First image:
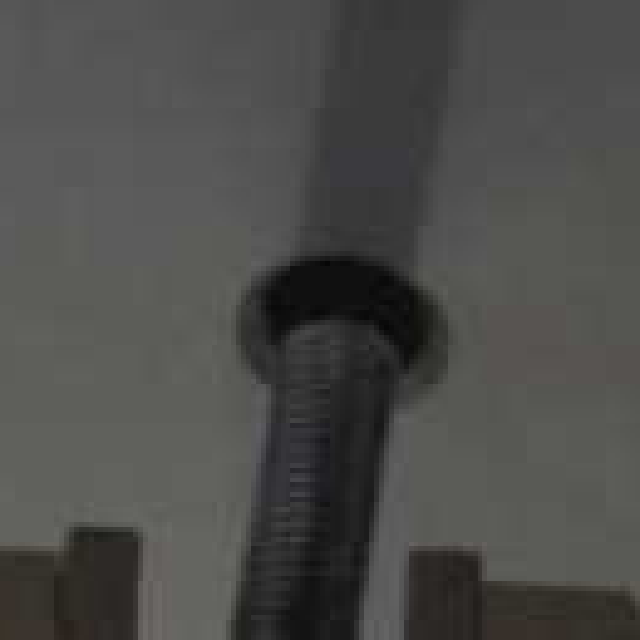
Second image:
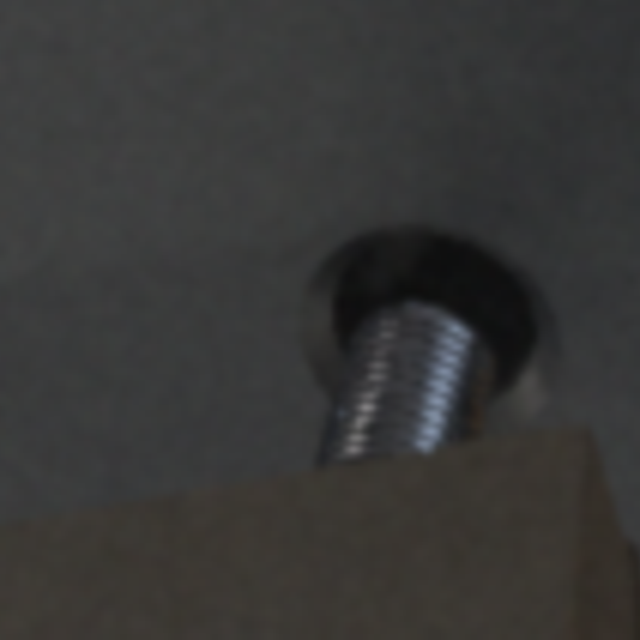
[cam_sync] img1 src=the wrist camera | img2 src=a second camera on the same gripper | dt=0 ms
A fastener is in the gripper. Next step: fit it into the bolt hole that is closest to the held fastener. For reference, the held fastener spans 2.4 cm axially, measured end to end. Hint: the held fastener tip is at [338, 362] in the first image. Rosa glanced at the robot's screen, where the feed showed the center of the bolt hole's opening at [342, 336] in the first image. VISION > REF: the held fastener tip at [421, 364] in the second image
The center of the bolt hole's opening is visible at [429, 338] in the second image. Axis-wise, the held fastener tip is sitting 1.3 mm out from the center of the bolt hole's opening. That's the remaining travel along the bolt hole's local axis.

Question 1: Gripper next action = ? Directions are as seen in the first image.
It's lined up and straight, so push it straight in.
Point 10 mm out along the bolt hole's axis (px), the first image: [308, 554]
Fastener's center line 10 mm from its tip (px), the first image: [303, 584]
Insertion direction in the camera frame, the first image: [0.17, -0.51, 0.84]
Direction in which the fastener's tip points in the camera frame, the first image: [0.17, -0.51, 0.84]
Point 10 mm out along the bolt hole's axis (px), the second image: [367, 556]
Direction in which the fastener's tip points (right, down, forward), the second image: [0.22, -0.37, 0.90]
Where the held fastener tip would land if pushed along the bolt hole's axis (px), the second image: [429, 338]
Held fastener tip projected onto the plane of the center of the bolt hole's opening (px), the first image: [342, 336]
